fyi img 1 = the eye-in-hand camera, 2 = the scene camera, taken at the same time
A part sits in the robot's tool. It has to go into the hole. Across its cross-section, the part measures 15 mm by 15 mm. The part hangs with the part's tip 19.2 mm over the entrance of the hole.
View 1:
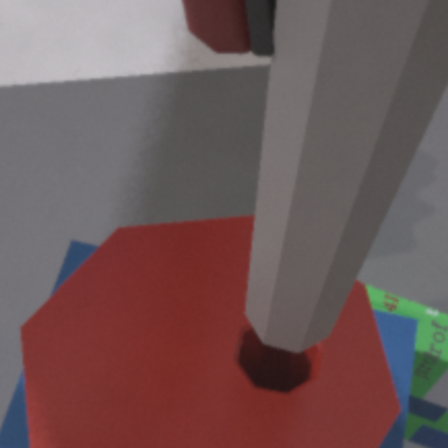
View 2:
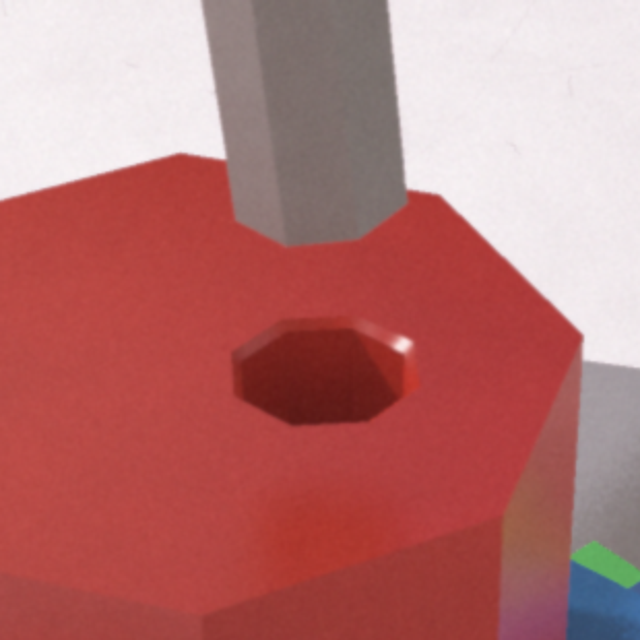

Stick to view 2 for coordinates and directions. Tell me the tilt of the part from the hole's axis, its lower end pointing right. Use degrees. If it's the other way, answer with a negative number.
5
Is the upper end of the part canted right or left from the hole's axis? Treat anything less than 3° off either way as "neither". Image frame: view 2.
Left
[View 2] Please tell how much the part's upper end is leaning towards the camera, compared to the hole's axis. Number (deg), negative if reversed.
5
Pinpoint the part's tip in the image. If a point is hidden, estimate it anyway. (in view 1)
(291, 308)
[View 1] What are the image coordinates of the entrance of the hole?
(279, 353)
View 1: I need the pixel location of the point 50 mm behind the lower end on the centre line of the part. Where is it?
(337, 145)
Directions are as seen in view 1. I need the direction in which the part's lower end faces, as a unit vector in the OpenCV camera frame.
[-0.16, 0.28, 0.95]
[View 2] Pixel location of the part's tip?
(320, 190)
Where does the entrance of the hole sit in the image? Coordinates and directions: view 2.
(324, 369)
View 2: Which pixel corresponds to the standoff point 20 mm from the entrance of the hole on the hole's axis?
(321, 181)
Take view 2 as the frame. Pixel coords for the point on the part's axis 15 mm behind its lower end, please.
(301, 44)
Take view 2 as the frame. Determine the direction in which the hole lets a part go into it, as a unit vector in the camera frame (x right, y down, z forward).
[0.02, 0.77, 0.64]
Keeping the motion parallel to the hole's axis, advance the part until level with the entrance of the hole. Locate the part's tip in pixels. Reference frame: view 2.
(324, 369)
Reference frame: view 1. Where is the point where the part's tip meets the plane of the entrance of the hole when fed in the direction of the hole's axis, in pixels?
(279, 353)
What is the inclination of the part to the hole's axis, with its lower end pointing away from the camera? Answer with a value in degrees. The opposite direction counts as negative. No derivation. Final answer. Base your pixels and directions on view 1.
7
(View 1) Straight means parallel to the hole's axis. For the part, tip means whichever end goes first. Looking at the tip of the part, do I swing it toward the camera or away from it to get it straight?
Toward
